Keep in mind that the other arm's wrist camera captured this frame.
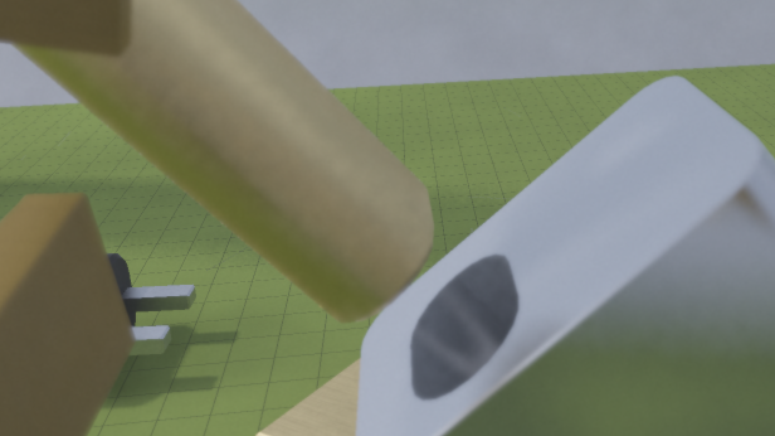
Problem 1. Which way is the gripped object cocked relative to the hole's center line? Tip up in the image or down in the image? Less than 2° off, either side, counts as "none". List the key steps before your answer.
Tip at (387, 253)
30 mm back along its center line: (228, 107)
If it were straight, that would be at (229, 102)
The difference has a component of 4.6 px down in the image
At about 7.79 px/mm, that's 4.6 / 7.79 = 0.6 mm
Its tail end leans asin(0.6 / 30) = 1° that way, so its tip points up in the image
=> none
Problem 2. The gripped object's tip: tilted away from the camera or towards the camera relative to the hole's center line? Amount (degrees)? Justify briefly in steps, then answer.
If it were straight, the gripped object would be seen about 73° from end-on
It's seen about 69° from end-on
Its tail end leans 73 - 69 = 4° towards the camera, so its tip points away from the camera
=> 4° away
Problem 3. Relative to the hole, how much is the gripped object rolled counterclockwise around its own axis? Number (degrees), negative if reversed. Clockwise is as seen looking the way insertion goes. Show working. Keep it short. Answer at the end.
Across its tip, its midline runs from (345, 288) to (429, 217)
Matched to the hole, that would run from (345, 289) to (429, 217)
So it's rolled about 1° clockwise
=> -1
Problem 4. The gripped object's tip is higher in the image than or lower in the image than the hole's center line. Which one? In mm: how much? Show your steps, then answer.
Tip at (387, 253), hole at (462, 321)
Gap along the axis ≈ 15.6 mm
Pushed straight in, it lands at (460, 323)
Its miss has a component of 2.2 px down in the image
Scale that way ≈ 6.84 px/mm
Offset = 2.2 / 6.84 = 0.3 mm
=> 0.3 mm lower
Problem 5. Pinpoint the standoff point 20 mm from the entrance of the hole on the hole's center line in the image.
(367, 231)
